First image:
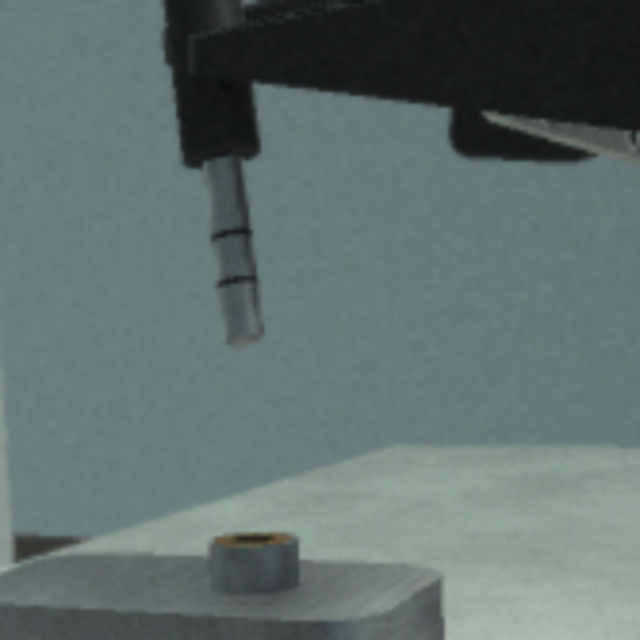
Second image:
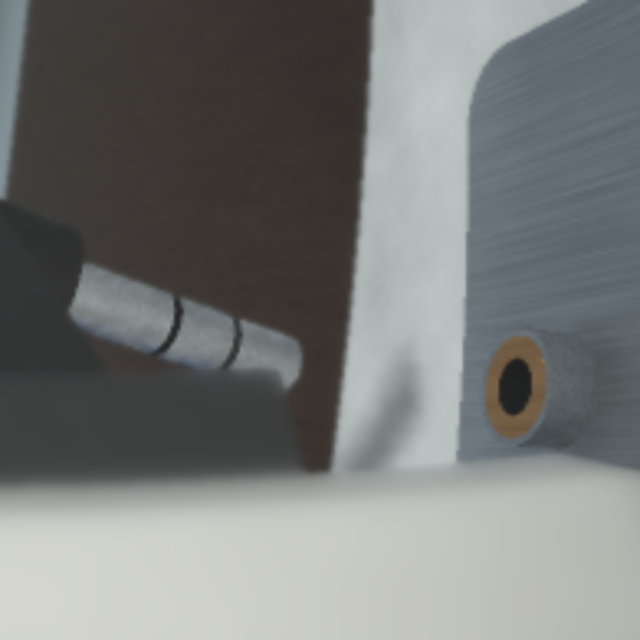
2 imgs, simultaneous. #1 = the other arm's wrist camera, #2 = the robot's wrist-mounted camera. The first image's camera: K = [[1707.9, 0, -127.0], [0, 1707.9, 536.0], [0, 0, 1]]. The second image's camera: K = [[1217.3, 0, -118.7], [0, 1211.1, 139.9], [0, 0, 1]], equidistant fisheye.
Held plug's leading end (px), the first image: [244, 344]
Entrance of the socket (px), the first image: [252, 539]
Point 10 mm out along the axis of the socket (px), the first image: [249, 476]
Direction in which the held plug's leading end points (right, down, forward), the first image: [0.10, 0.99, -0.10]
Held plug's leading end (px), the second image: [288, 368]
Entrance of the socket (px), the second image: [515, 387]
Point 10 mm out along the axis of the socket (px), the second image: [447, 381]
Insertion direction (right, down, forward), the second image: [0.98, 0.15, 0.11]
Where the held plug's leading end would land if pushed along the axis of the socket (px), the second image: [515, 387]
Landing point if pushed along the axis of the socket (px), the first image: [253, 539]
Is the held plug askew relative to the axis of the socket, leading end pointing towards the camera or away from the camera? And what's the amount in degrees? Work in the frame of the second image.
Away, 11°
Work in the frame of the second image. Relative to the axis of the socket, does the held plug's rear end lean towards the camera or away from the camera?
Towards
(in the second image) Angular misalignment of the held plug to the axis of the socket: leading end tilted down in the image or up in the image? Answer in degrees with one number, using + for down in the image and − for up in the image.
11
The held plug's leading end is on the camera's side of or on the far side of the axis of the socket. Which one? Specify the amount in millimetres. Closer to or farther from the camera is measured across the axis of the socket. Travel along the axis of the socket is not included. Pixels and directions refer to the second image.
Camera's side, 0.1 mm
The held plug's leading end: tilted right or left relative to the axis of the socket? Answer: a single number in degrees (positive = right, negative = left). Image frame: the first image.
4
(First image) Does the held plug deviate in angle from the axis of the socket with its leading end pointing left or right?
Right
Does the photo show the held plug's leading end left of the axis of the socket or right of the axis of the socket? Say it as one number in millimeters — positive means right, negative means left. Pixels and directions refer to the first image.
0.1
